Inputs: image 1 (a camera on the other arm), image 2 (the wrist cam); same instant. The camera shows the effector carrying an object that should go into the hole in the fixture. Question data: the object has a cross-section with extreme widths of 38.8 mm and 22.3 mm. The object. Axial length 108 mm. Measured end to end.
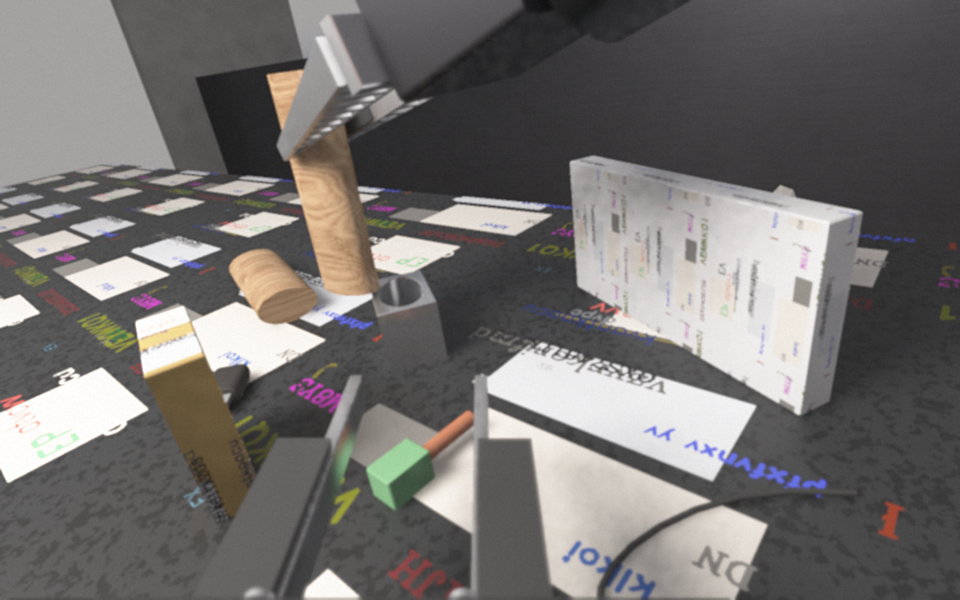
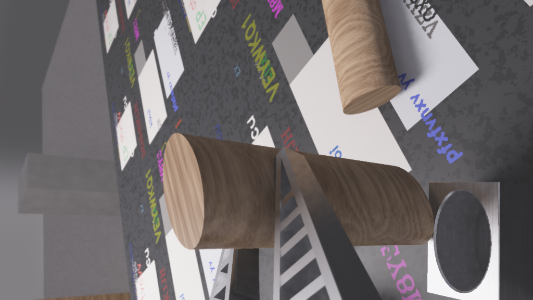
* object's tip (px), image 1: x=351, y=285
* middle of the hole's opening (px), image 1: x=400, y=290
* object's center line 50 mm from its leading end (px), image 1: x=329, y=195
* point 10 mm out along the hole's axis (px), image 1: x=396, y=273
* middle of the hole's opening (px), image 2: x=460, y=240
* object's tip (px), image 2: x=404, y=203
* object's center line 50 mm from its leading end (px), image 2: x=323, y=197
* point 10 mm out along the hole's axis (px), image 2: x=446, y=240
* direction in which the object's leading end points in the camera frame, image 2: [0.79, 0.12, 0.60]
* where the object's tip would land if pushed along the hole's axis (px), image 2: x=409, y=203
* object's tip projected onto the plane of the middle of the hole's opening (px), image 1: x=353, y=292

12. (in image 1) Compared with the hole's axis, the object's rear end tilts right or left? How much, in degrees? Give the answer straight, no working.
right, 1°

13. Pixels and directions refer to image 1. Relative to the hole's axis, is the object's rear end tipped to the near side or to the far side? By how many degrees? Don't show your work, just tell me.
0°

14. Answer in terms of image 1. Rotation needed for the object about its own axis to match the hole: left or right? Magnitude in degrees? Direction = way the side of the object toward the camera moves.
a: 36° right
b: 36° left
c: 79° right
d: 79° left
b

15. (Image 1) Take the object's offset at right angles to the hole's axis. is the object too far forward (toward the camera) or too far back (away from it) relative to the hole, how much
too far back, 13.1 mm

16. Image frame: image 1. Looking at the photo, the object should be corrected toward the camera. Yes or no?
Yes

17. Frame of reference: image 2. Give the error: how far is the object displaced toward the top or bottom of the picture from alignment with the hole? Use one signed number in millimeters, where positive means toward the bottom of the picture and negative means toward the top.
-14.4 mm

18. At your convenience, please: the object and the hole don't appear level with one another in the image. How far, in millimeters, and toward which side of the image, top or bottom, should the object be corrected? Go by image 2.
Toward the bottom, 14.4 mm
